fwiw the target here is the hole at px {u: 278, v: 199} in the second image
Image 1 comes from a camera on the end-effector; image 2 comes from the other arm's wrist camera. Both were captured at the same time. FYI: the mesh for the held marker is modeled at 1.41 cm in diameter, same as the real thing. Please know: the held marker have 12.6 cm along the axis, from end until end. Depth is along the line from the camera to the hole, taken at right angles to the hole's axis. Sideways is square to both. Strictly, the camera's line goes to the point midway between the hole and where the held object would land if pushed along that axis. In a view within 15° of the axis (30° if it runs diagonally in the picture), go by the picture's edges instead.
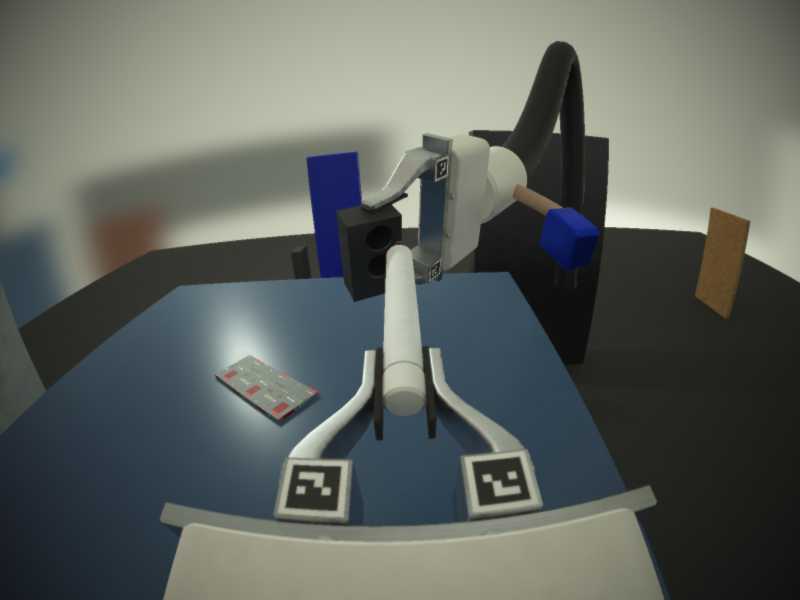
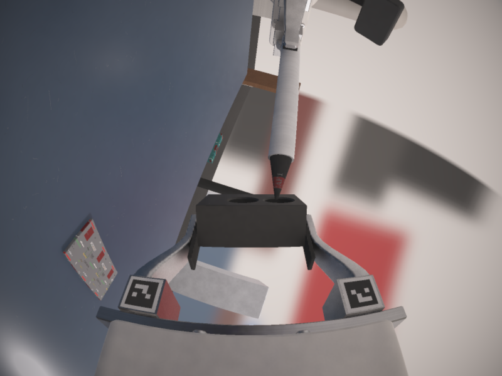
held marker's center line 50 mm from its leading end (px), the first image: (400, 281)
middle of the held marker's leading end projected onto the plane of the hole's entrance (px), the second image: (276, 203)
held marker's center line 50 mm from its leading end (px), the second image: (285, 116)
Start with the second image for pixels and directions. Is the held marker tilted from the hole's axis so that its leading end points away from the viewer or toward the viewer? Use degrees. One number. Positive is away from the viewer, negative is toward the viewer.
-23.7
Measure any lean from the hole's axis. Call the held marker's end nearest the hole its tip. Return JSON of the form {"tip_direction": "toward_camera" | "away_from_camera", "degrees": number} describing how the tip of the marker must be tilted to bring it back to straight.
{"tip_direction": "away_from_camera", "degrees": 23.7}
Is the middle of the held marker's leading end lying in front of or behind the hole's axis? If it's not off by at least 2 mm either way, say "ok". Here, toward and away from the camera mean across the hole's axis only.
in front
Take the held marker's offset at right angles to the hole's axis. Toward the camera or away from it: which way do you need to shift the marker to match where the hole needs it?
Away
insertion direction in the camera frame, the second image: [0.00, 0.99, 0.14]
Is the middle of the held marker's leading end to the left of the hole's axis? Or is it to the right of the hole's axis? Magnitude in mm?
left, 1.4 mm
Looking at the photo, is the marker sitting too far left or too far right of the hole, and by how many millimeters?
Too far left, 1.4 mm
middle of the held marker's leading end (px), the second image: (276, 199)
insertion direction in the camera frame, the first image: [-0.41, -0.60, 0.69]
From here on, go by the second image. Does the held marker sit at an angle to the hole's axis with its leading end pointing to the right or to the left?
left
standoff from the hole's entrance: 2.2 mm
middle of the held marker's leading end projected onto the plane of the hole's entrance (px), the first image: (397, 238)
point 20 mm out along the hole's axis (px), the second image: (279, 163)
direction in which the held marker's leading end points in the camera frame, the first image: [-0.02, -0.54, 0.84]
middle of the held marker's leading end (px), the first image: (398, 240)
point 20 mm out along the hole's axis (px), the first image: (392, 255)
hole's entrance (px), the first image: (379, 238)
